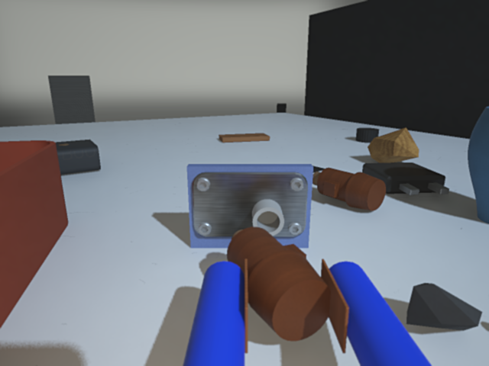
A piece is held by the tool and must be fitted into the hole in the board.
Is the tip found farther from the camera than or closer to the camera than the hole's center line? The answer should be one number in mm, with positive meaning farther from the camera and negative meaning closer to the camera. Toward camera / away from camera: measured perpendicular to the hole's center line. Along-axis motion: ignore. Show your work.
Tip at [241, 240], hole at [268, 222]
Gap along the axis ≈ 12.5 mm
Pushed straight in, it lands at [242, 227]
Its miss has a component of 3.9 px farther from the camera
Scale that way ≈ 2.04 px/mm
Offset = 3.9 / 2.04 = 1.9 mm
Final answer: 1.9

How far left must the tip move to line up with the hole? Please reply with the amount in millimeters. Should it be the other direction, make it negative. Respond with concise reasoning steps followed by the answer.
Tip at [241, 240], hole at [268, 222]
Gap along the axis ≈ 12.5 mm
Pushed straight in, it lands at [242, 227]
Its miss has a component of 26.7 px left
Scale that way ≈ 2.22 px/mm
Offset = 26.7 / 2.22 = 12.0 mm
Final answer: -12.0

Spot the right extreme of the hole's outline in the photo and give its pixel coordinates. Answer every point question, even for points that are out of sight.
[279, 221]

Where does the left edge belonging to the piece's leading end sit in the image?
[230, 242]

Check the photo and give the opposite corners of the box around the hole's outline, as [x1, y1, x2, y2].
[256, 211, 279, 232]

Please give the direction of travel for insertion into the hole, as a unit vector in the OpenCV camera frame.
[0.00, -0.29, 0.96]

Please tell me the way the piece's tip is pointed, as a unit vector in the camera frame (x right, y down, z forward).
[-0.37, -0.26, 0.89]
